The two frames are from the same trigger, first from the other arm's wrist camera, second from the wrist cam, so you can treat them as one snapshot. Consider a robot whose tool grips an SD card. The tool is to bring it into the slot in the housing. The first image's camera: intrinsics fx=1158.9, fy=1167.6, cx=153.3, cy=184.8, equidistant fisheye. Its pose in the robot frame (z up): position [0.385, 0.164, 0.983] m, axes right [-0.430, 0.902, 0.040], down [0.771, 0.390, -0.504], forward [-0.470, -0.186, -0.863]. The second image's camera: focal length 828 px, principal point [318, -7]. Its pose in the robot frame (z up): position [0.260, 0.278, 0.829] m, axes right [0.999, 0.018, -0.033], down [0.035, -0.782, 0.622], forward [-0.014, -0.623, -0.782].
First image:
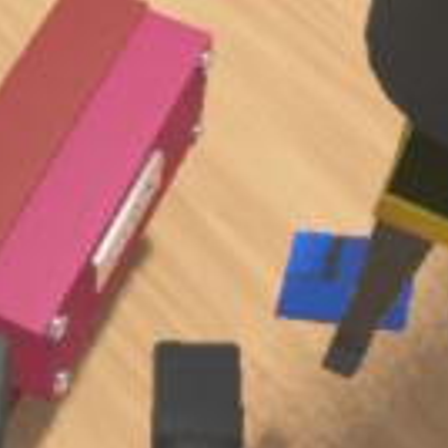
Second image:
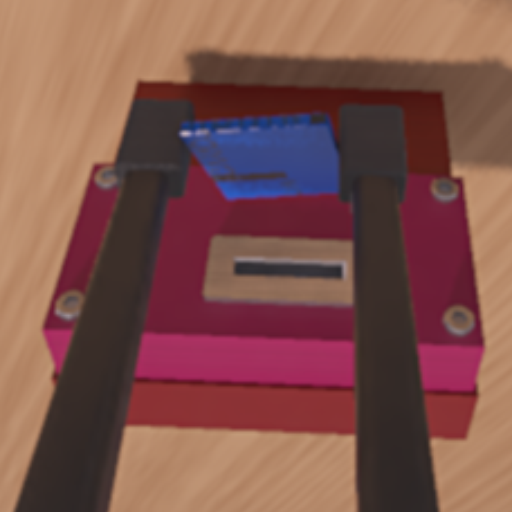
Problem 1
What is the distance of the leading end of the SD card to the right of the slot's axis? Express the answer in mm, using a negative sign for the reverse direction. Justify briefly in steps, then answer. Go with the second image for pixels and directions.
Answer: Leading end at [288, 190], slot at [288, 268]
Gap along the axis ≈ 43.0 mm
Pushed straight in, it lands at [289, 311]
Its miss has a component of 0.7 px right
Scale that way ≈ 4.36 px/mm
Offset = 0.7 / 4.36 = 0.2 mm
Final answer: 0.2
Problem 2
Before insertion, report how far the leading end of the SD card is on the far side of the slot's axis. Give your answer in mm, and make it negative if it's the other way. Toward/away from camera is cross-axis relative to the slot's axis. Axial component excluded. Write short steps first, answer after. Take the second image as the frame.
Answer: The second image: leading end at [288, 190], slot at [288, 268]
The first image: leading end at [285, 273], slot at [130, 222]
Let g be the gap along the axis, d the offset away from the second image's camera, and s the offset to the right in the second image
s ≈ 0.2 mm
In the second image it looks 14.3 mm out along the axis: 0.55 g + 0.84 d = 14.3
In the first image it looks 40.3 mm out along the axis: 0.98 g + 0.18 d - 0.07 s = 40.3
Solving: g = 43.2 mm, d = -11.3 mm
Final answer: -11.3
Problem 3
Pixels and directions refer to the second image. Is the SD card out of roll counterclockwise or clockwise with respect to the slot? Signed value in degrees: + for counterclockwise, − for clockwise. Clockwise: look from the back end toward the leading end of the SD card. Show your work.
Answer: Across its leading end, its midline runs from [228, 193] to [351, 186]
Matched to the slot, that would run from [228, 192] to [351, 187]
So it's rolled about 1° counterclockwise
Final answer: 1
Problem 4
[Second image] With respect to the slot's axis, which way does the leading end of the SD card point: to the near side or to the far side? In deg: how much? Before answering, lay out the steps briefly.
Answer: Leading end at [288, 190]
30 mm back along its center line: [255, 128]
If it were straight, that would be at [288, 78]
The difference has a component of 41.2 px to the near side
At about 4.38 px/mm, that's 41.2 / 4.38 = 9.4 mm
Its back end leans asin(9.4 / 30) = 18° that way, so its leading end points to the far side
Final answer: Far side, 18°
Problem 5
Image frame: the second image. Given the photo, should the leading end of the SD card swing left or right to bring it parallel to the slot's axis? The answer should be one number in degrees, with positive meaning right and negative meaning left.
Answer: -10
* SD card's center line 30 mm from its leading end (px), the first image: [404, 285]
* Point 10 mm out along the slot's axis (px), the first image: [164, 237]
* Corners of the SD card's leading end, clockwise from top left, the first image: [295, 229], [296, 234], [275, 317], [273, 313]
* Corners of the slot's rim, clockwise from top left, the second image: [234, 258], [344, 263], [343, 278], [232, 274]
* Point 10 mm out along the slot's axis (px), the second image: [288, 243]
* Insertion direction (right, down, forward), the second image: [-0.02, 0.78, 0.62]
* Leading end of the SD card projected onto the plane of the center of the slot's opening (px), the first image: [129, 204]
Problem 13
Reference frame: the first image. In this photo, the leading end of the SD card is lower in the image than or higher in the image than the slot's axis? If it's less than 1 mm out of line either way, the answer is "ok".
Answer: Higher
